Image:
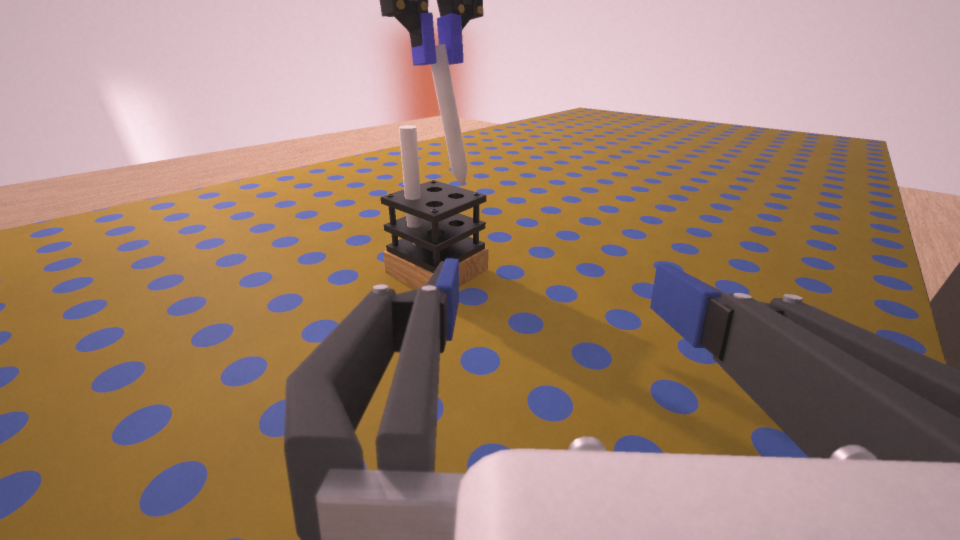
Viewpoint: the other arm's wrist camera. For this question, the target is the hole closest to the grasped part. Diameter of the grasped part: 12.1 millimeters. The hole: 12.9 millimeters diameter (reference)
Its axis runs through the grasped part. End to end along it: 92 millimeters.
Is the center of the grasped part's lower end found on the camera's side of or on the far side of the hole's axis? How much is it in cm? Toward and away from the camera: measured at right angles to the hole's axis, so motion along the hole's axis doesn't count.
Hard to tell from this view: probably between 0.30 cm to the camera's side and 0.70 cm to the far side. I'd look again from closer, or from another side.

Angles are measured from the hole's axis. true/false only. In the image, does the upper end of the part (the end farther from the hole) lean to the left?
true

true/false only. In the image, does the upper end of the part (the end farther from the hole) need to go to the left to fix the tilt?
false

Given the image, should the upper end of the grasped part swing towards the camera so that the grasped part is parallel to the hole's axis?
Yes

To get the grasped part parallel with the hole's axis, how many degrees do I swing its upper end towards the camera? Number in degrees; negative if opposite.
4.1

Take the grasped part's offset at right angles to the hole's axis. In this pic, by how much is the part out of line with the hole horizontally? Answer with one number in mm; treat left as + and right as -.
-5.2 mm

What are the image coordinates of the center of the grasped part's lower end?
(462, 184)

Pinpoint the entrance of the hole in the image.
(456, 195)

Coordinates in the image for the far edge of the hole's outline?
(456, 193)

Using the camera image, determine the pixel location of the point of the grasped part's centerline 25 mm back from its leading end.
(456, 151)

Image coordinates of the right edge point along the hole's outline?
(464, 195)

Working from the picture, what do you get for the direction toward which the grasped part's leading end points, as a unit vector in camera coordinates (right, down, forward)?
[0.18, 0.88, 0.45]

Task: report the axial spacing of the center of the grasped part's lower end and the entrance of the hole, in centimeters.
0.92

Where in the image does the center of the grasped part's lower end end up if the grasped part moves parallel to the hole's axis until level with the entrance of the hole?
(462, 196)
